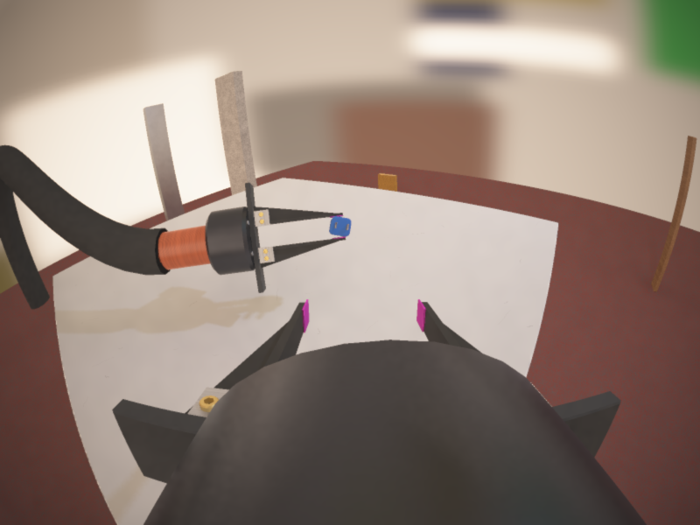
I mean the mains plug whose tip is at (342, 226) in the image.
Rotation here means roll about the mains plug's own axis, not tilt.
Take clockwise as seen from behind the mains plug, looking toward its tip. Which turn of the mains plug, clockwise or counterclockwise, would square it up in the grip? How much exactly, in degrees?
Clockwise, 16°
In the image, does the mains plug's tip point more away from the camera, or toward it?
Toward
